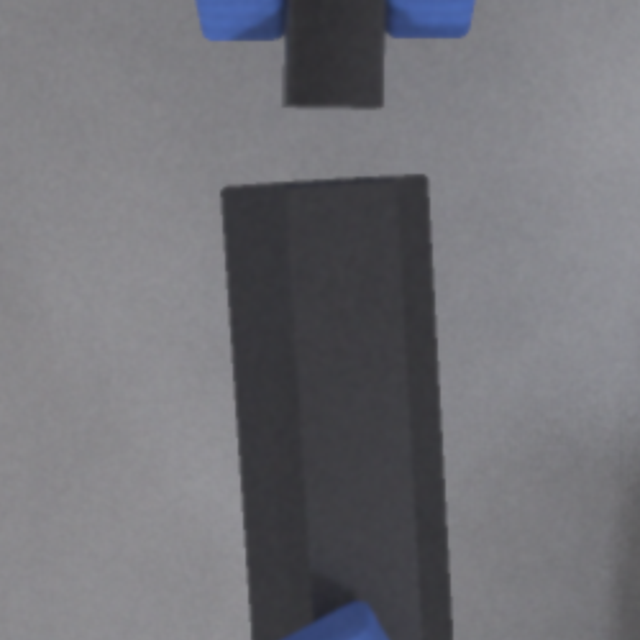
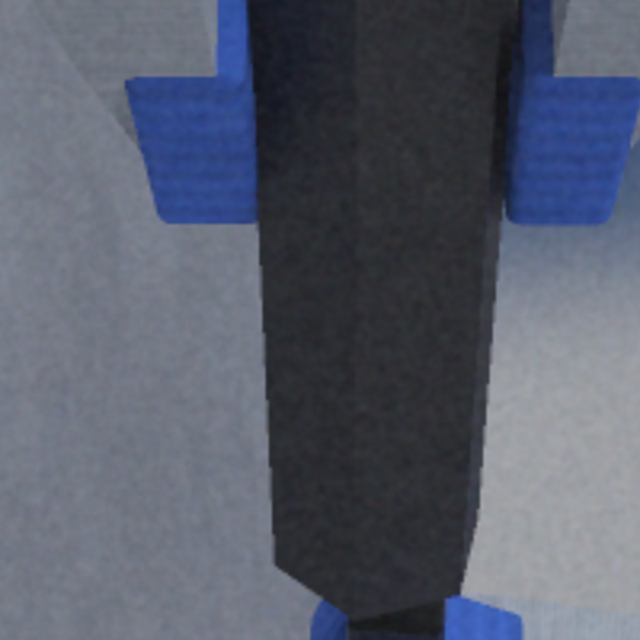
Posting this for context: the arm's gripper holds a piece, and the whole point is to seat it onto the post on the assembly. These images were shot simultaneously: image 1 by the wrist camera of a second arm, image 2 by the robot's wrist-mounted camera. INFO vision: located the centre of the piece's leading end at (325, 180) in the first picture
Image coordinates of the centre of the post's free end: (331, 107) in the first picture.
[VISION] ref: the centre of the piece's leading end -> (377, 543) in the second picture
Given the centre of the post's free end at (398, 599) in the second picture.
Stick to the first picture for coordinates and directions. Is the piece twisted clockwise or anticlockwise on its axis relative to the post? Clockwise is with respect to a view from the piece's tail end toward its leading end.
anticlockwise

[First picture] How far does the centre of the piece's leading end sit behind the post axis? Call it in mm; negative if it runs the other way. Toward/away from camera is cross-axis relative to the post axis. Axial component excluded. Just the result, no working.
1

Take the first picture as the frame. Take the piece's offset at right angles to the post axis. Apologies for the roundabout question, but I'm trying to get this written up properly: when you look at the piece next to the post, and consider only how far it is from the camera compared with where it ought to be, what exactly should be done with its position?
Move it closer to the camera

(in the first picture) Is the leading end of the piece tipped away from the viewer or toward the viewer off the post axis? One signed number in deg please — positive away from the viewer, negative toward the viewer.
1

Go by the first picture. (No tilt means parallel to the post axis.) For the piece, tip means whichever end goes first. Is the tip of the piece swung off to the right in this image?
No.
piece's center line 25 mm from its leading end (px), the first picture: (347, 537)
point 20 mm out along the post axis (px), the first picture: (325, 402)
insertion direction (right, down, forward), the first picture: [0.02, -0.99, -0.11]
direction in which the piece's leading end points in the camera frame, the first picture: [-0.06, -0.99, -0.10]
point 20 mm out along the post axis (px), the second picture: (401, 365)
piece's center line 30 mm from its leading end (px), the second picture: (383, 170)
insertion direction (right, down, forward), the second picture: [0.01, 0.72, 0.69]
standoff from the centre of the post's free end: 5 mm
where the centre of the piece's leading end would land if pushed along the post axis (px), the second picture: (377, 595)
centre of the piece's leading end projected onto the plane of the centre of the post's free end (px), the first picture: (326, 108)

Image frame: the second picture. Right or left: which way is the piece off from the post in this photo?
It's off to the left.

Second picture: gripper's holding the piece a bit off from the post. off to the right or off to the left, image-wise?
to the left

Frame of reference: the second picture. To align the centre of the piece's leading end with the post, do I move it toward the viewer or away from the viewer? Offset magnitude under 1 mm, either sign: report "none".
none
